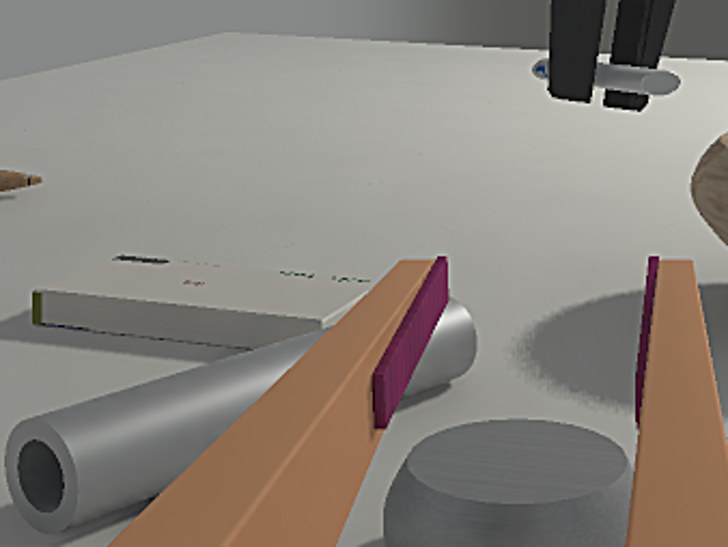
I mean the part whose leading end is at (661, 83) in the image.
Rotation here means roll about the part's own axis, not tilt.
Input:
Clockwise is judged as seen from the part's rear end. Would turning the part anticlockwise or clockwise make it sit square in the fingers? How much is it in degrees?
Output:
anticlockwise, 10°
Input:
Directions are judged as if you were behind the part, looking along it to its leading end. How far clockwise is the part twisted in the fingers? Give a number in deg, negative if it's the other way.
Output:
10
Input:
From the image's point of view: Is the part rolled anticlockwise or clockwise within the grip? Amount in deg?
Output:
anticlockwise, 10°
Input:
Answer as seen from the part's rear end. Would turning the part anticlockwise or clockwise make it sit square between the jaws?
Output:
anticlockwise
